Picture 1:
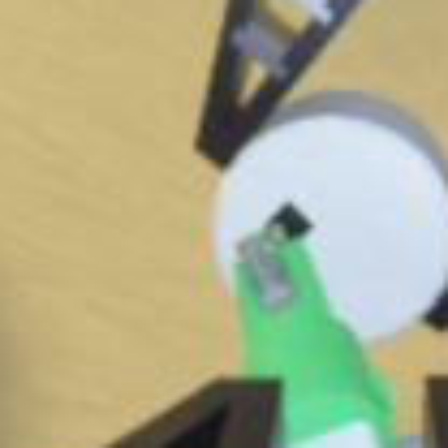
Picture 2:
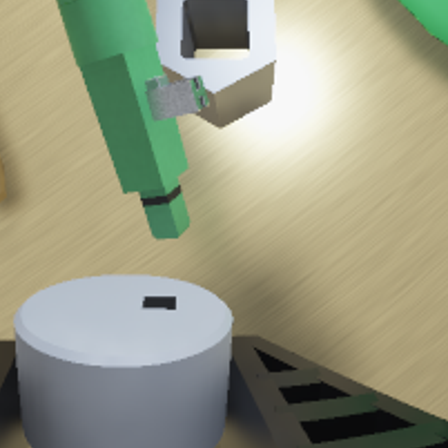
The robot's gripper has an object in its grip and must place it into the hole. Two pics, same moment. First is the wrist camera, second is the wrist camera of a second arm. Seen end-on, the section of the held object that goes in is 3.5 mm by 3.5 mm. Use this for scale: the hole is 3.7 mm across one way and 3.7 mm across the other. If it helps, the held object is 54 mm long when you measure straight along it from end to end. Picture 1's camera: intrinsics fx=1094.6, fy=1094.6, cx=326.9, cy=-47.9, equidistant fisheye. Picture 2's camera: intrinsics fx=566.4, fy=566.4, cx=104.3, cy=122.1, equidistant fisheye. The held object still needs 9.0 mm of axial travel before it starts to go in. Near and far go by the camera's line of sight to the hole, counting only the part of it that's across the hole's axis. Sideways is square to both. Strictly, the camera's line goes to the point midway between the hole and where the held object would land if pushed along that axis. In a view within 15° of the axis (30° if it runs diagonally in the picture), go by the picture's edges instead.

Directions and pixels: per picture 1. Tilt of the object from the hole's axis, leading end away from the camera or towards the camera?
towards

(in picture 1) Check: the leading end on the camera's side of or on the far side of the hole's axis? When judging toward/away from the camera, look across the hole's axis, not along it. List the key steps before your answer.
Picture 1: leading end at (268, 241), hole at (289, 225)
Picture 2: leading end at (173, 233), hole at (159, 302)
Let g be the gap along the axis, d the offset away from picture 1's camera, and s the offset to the right in picture 1
s ≈ -1.3 mm
In picture 1 it looks 2.1 mm out along the axis: 0.33 g + 0.94 d + 0.02 s = 2.1
In picture 2 it looks 8.2 mm out along the axis: 0.92 g + 0.36 d - 0.13 s = 8.2
Solving: g = 9.1 mm, d = -0.9 mm
=> camera's side

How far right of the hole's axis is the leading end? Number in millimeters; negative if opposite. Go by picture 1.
-1.3

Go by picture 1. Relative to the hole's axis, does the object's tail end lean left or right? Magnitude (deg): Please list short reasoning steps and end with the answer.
Leading end at (268, 241)
30 mm back along its center line: (318, 421)
If it were straight, that would be at (211, 373)
The difference has a component of 118.5 px right
At about 13.88 px/mm, that's 118.5 / 13.88 = 8.5 mm
Its tail end leans asin(8.5 / 30) = 16° that way, so its leading end points left
=> right, 16°
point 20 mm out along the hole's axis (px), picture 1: (262, 294)
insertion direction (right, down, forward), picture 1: [0.08, -0.07, 0.99]
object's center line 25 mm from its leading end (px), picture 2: (109, 28)
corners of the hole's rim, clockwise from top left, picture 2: (145, 296), (174, 297), (174, 308), (143, 308)
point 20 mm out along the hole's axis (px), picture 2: (159, 141)
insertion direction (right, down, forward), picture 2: [0.02, 1.00, 0.07]
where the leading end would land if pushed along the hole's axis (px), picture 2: (172, 303)
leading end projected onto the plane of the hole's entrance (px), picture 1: (280, 213)

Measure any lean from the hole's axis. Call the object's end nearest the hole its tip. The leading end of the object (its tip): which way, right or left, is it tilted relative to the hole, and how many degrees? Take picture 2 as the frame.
Right, 16°

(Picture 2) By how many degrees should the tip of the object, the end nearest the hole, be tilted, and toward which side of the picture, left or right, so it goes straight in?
16° to the left

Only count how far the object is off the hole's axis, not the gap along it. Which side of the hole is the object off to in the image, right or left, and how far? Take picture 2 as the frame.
Right, 1.6 mm

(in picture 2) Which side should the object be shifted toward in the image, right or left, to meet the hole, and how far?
Left, 1.6 mm
